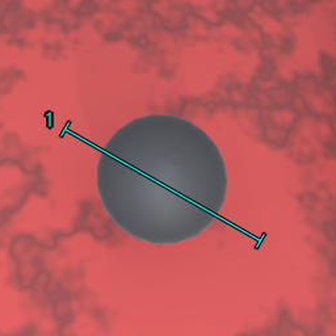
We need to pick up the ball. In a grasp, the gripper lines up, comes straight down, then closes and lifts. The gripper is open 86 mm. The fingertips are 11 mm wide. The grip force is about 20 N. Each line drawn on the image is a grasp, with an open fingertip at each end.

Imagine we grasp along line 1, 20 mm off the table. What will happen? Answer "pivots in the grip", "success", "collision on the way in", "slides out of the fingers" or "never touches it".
success
